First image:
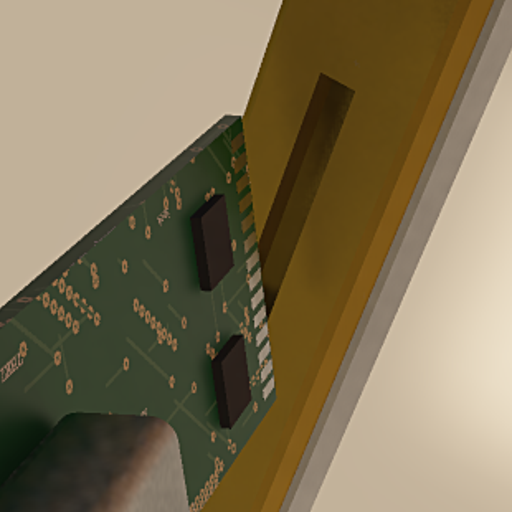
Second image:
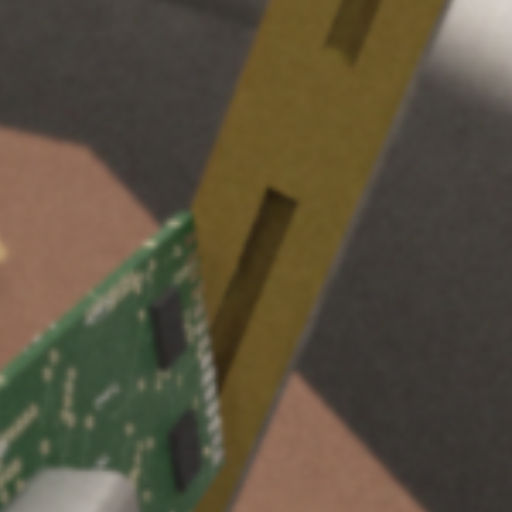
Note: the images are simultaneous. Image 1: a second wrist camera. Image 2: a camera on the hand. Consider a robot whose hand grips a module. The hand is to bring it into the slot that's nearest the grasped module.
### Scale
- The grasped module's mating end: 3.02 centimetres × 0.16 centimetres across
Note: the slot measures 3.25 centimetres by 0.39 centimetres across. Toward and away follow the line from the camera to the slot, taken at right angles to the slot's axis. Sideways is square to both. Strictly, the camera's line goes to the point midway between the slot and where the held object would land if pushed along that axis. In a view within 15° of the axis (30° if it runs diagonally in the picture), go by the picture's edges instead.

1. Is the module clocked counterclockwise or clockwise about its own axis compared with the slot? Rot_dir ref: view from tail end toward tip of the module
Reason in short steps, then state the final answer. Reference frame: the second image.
Across its tip, its midline runs from x=196, y=343 to x=210, y=343
Matched to the slot, that would run from x=197, y=340 to x=210, y=346
So it's rolled about 26° counterclockwise
Answer: counterclockwise
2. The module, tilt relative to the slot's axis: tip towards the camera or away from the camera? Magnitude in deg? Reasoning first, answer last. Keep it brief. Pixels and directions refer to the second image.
If it were straight, the module would be seen about 23° from end-on
It's seen about 28° from end-on
Its tail end leans 28 - 23 = 5° away from the camera, so its tip points towards the camera
Answer: towards, 5 degrees
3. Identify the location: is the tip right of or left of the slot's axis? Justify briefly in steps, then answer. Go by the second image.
Tip at x=203, y=343, slot at x=235, y=313
Gap along the axis ≈ 12.6 mm
Pushed straight in, it lands at x=224, y=308
Its miss has a component of 11.6 px left
Scale that way ≈ 8.61 px/mm
Offset = 11.6 / 8.61 = 1.3 mm
Answer: left
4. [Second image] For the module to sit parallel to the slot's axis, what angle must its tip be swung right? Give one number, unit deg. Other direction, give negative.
-4
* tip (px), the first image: x=252, y=262
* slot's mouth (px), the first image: x=289, y=212
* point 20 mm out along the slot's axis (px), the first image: x=208, y=285
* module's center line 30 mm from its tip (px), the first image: x=142, y=391
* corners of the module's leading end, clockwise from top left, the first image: x=225, y=114, x=242, y=115, x=277, y=397, x=262, y=397
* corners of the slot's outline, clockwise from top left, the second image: x=267, y=186, x=299, y=201, x=205, y=430, x=175, y=417
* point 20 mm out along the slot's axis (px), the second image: x=202, y=371
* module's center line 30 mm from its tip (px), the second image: x=106, y=458
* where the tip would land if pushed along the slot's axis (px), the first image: x=300, y=217
